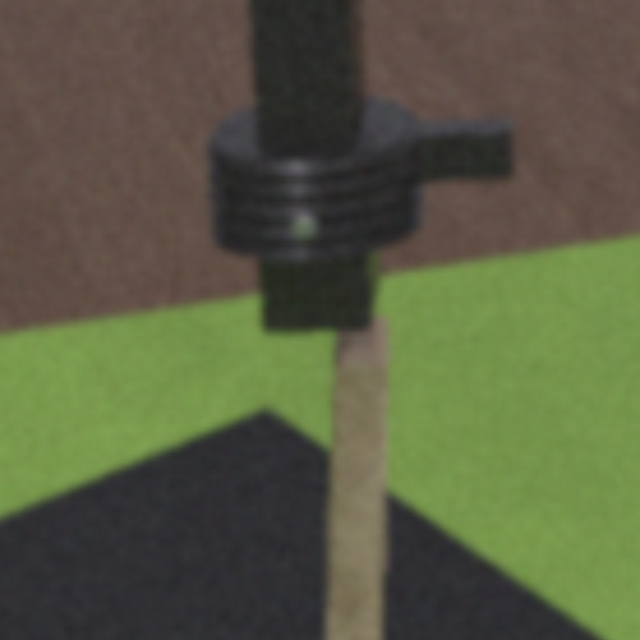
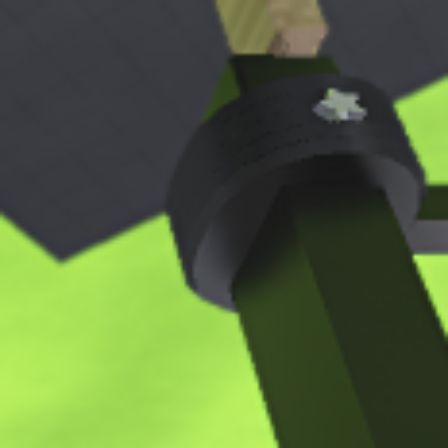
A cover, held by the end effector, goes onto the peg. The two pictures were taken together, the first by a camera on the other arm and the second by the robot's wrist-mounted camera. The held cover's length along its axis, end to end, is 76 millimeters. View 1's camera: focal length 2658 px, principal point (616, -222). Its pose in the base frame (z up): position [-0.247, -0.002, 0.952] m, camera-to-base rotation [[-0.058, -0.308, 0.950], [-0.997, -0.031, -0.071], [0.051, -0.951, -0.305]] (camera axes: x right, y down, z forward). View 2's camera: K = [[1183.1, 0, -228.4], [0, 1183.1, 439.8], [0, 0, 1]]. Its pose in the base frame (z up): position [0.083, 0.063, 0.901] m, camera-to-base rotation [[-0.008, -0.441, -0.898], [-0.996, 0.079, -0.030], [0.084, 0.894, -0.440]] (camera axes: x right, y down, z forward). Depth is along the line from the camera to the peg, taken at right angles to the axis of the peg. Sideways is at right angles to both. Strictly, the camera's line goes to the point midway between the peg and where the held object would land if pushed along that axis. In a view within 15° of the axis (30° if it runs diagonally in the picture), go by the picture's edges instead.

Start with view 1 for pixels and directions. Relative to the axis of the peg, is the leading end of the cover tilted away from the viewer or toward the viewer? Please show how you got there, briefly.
Leading end at (323, 306)
20 mm back along its center line: (312, 110)
If it were straight, that would be at (326, 121)
The difference has a component of 13.3 px away from the viewer
At about 4.43 px/mm, that's 13.3 / 4.43 = 3.0 mm
Its tail end leans asin(3.0 / 20) = 9° that way, so its leading end points toward the viewer
Answer: toward
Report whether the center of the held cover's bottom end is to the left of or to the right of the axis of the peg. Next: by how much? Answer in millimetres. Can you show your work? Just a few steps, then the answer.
Leading end at (323, 306), peg at (362, 330)
Gap along the axis ≈ 3.6 mm
Pushed straight on, it lands at (322, 338)
Its miss has a component of 39.6 px to the left
Scale that way ≈ 10.12 px/mm
Offset = 39.6 / 10.12 = 3.9 mm
Answer: 3.9 mm left
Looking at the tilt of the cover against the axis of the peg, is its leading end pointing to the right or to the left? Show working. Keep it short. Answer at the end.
Leading end at (323, 306)
20 mm back along its center line: (312, 110)
If it were straight, that would be at (326, 121)
The difference has a component of 14.6 px to the left
At about 10.39 px/mm, that's 14.6 / 10.39 = 1.4 mm
Its tail end leans asin(1.4 / 20) = 4° that way, so its leading end points to the right
Answer: right
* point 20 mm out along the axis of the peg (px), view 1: (366, 148)
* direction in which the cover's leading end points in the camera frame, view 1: [0.03, 0.99, 0.17]
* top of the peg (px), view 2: (289, 71)
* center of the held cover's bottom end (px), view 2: (256, 111)
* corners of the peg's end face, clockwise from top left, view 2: (285, 46), (321, 43), (292, 96), (258, 98)
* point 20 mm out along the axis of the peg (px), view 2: (346, 228)
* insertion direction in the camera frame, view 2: [-0.08, -0.89, 0.44]
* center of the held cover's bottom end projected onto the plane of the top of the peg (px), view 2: (247, 85)
